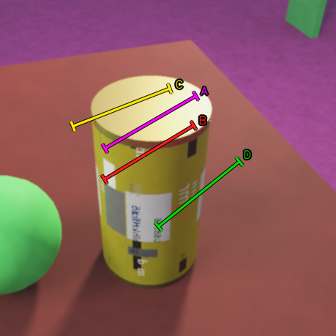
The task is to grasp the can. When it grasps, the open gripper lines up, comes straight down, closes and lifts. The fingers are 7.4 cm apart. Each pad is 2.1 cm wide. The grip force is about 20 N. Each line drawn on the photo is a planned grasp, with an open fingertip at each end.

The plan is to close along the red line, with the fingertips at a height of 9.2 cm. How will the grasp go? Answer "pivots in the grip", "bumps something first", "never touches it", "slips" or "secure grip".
secure grip
